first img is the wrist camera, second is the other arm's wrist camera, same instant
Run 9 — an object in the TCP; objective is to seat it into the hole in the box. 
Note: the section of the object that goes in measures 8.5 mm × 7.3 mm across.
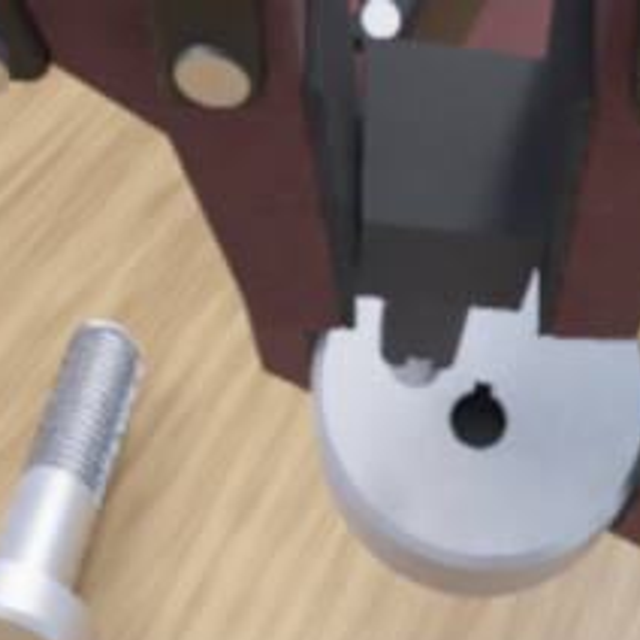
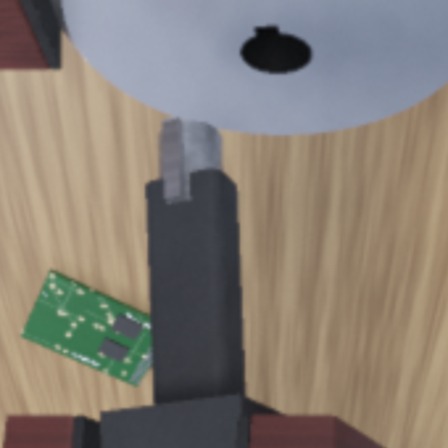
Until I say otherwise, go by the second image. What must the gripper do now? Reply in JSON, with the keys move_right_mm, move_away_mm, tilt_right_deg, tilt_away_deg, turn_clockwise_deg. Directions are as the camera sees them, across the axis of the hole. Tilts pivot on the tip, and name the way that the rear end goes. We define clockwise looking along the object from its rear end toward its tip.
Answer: {"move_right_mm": 9.5, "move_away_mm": -1.1, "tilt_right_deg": -4, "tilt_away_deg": -1, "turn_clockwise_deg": 8}
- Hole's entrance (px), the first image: (478, 419)
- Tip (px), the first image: (414, 360)
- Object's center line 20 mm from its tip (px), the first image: (429, 282)
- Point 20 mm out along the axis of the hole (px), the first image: (493, 347)
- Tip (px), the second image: (189, 136)
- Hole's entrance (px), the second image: (276, 54)
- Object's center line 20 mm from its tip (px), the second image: (196, 313)
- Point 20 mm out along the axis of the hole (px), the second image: (271, 228)
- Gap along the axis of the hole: 9.5 mm
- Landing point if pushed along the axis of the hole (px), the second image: (192, 54)
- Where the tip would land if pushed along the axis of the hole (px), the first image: (412, 393)

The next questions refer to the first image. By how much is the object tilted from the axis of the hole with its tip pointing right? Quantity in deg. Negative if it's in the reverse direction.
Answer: -3
